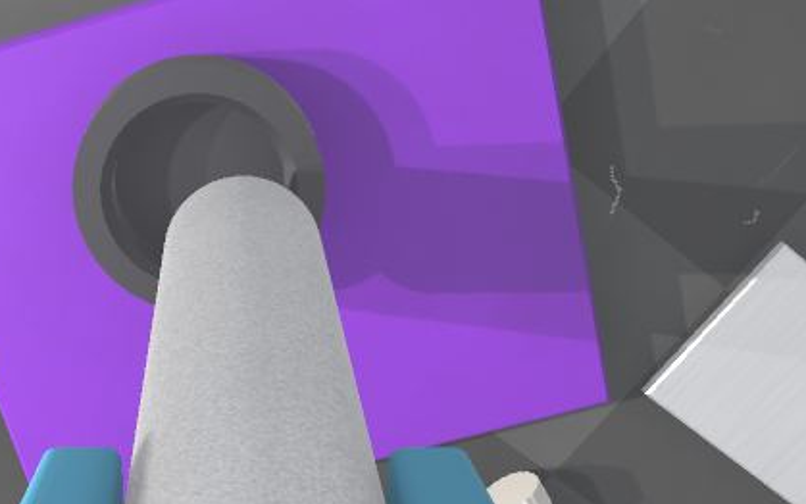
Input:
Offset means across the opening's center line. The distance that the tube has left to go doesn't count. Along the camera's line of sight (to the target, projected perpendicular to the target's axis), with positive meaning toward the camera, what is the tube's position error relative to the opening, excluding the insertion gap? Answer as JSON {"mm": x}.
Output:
{"mm": -9.4}
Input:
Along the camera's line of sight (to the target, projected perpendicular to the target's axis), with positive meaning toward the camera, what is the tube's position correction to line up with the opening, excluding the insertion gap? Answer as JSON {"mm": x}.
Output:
{"mm": 9.4}
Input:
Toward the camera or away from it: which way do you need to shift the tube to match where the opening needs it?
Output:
Toward
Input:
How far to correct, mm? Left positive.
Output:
7.6 mm
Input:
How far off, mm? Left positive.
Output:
-7.6 mm
